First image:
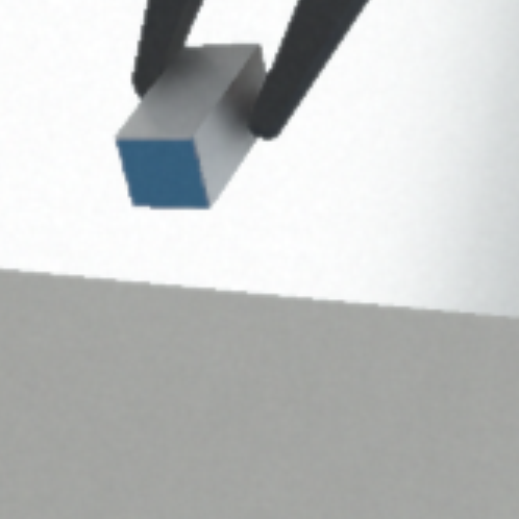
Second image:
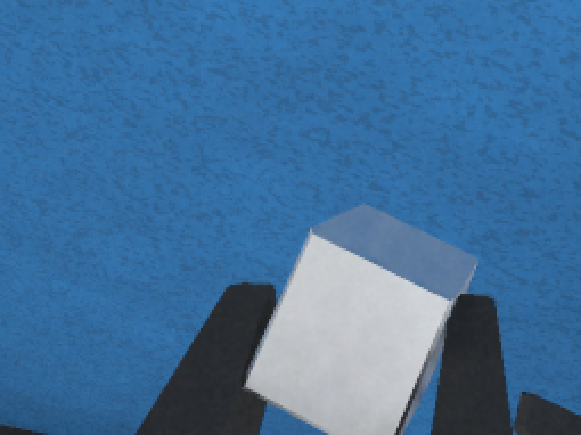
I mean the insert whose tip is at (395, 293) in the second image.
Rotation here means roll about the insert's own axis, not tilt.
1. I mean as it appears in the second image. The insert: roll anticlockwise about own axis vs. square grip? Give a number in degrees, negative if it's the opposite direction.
-22

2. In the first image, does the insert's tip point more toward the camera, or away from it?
Toward
